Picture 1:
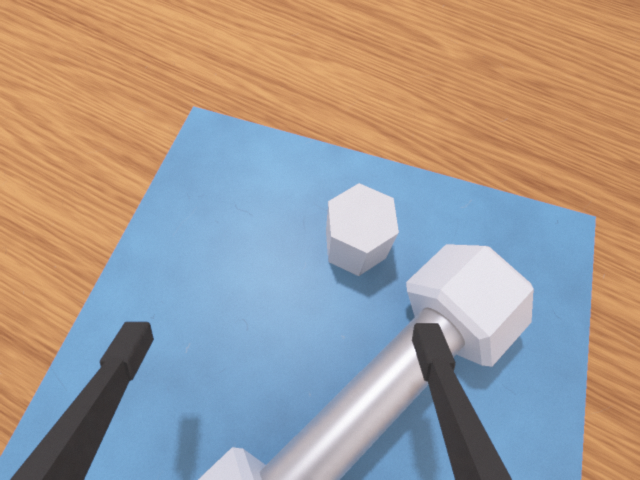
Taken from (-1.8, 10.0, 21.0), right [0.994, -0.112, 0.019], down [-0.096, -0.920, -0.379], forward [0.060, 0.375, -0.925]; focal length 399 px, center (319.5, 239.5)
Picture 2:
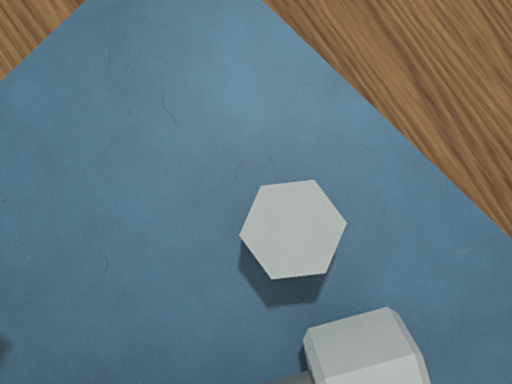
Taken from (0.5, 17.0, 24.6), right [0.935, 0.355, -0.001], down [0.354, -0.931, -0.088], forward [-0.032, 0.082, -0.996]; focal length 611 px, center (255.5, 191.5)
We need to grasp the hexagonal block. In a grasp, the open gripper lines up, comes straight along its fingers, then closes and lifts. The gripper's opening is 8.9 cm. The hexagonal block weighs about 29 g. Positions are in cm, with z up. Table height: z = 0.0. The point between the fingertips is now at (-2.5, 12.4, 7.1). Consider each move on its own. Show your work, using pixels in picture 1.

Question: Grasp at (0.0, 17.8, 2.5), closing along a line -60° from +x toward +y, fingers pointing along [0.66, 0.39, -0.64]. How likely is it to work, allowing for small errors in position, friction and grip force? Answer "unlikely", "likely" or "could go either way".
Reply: Open fingertips: (281, 172) and (388, 303)
Their height above the table: 2.5 cm
Way in: clear.
The fingers overlap it by 0.8 cm from their tips.
They only catch its edge, so the first finger pushes it aside.
Answer: unlikely

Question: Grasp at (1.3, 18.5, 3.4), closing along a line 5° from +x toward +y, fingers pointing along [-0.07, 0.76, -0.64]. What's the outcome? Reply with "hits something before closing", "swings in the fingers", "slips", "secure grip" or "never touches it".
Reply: Open fingertips: (267, 226) and (442, 195)
Their height above the table: 3.4 cm
Way in: clear.
The fingers overlap it by 0.8 cm from their tips.
Width at the pads: 3.3 cm
Once gripped, the pads press on it about 10° from head-on.
Weight: about 29 g
Center of mass: (358, 231)
The pads can hold that.
Answer: secure grip

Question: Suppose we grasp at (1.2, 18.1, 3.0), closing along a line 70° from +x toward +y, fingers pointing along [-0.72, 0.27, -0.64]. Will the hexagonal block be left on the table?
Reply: Open fingertips: (334, 306) and (372, 148)
Their height above the table: 3.0 cm
Way in: clear.
The fingers overlap it by 1.4 cm from their tips.
Width at the pads: 3.4 cm
Once gripped, the pads press on it about 5° from head-on.
Weight: about 29 g
Center of mass: (358, 231)
The pads can hold that.
Answer: No

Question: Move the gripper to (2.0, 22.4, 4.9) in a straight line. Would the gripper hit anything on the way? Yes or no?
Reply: Path of the gripper's tip: (283, 331) to (361, 125)
Height above the table: 7.1 cm to 4.9 cm
Nothing is in the way.
Answer: No
